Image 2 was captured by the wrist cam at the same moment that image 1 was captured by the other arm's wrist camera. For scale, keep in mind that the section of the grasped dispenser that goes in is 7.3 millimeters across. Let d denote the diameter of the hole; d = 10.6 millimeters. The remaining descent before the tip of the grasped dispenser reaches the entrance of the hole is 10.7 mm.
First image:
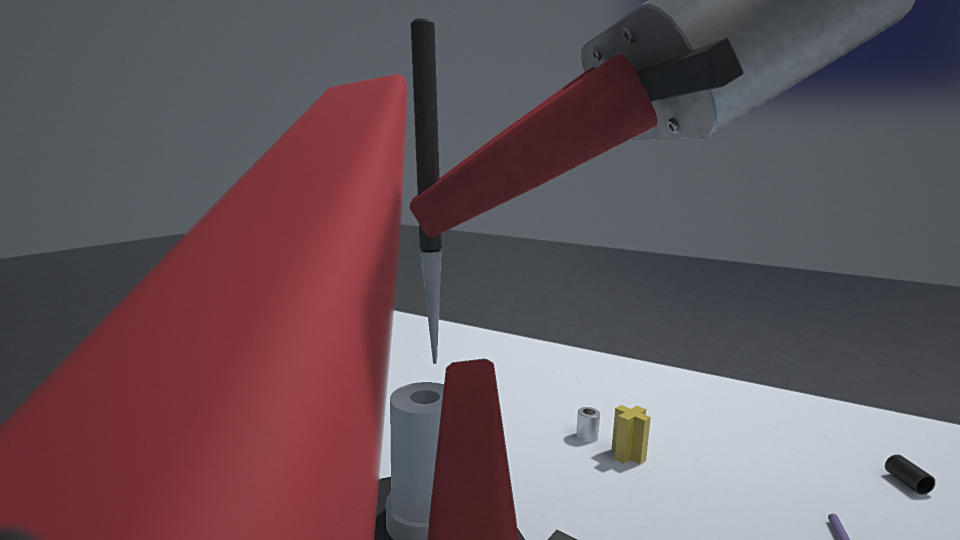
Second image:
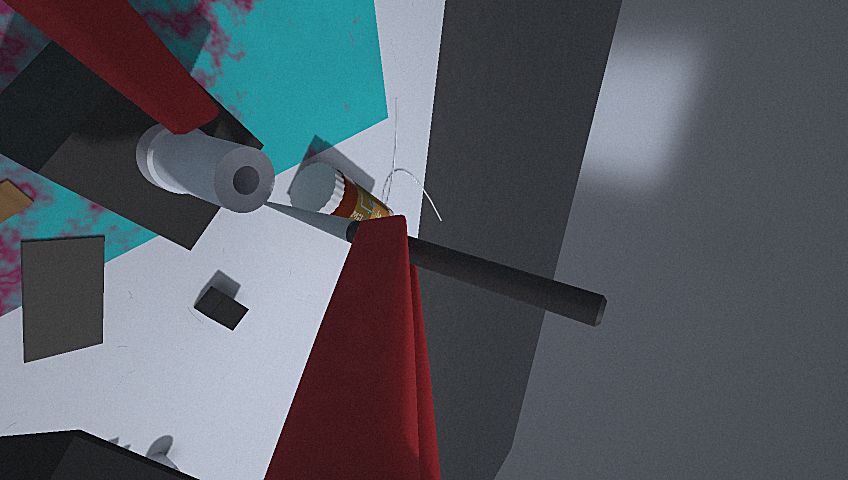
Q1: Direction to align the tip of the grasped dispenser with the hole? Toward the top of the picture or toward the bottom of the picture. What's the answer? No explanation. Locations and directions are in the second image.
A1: Up
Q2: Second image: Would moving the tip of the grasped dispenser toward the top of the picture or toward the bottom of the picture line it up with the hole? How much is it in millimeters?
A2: 5 mm up
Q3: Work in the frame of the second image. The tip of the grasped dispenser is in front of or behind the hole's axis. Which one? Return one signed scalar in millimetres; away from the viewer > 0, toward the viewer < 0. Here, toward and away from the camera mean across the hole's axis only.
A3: 2
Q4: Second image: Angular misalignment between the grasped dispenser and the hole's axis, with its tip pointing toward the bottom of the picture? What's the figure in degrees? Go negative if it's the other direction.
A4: 1
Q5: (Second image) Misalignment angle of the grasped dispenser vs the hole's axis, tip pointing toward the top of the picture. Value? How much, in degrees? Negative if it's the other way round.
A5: -1
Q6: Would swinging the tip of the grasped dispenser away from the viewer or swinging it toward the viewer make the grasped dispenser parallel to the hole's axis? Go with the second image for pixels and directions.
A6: Away
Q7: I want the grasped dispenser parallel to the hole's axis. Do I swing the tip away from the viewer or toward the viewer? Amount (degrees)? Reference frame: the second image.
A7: 2° away
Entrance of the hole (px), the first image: (425,396)
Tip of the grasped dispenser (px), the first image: (434,363)
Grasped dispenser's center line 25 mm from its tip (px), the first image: (432,295)
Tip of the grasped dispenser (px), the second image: (264,202)
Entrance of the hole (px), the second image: (246,180)
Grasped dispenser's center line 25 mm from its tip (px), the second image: (316,219)
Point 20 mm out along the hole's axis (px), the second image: (282,192)
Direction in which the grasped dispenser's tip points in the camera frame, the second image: [-0.86, -0.26, 0.45]
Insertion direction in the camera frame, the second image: [-0.83, -0.28, 0.48]
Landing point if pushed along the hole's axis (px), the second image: (246,196)
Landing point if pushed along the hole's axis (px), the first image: (434,390)
